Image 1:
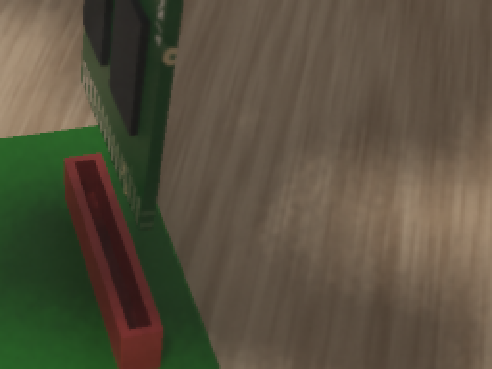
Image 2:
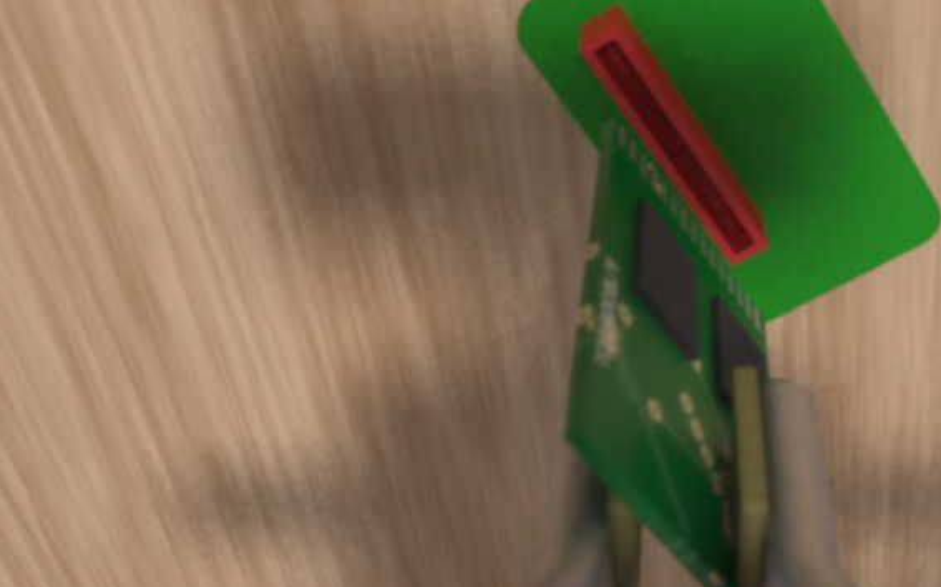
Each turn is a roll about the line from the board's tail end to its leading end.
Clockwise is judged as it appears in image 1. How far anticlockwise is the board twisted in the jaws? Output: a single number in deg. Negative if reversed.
31
